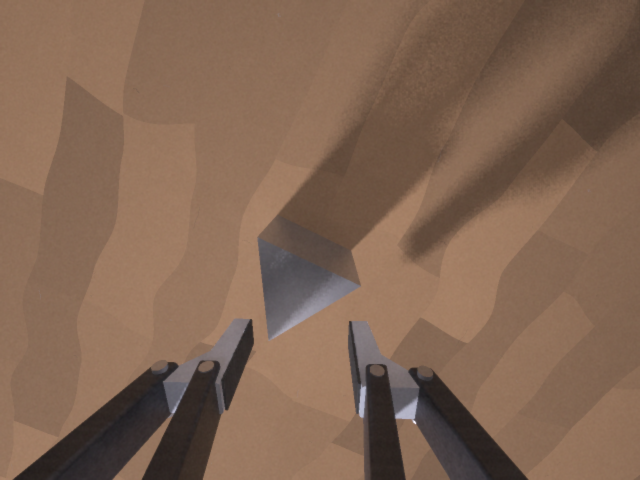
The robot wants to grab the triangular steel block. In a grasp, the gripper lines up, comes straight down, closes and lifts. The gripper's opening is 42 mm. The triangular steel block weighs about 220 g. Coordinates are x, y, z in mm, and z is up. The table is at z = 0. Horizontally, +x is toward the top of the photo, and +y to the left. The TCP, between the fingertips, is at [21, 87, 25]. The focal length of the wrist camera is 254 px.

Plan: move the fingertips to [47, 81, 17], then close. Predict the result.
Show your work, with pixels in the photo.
Open fingertips: [264, 268] and [360, 270]
Their height above the table: 17 mm
Way in: clear.
The fingers overlap it by 20 mm from their tips.
Width at the pads: 35 mm
Once gripped, the pads press on it head-on.
Weight: about 220 g
Center of mass: [300, 269], 6 mm horizontally from the middle of where it's gripped
The pads can hold that.
Answer: It's held firmly, and lifts cleanly.

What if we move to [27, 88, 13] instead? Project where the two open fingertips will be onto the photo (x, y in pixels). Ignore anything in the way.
[256, 304] and [343, 305]

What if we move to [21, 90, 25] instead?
[245, 331] and [339, 333]
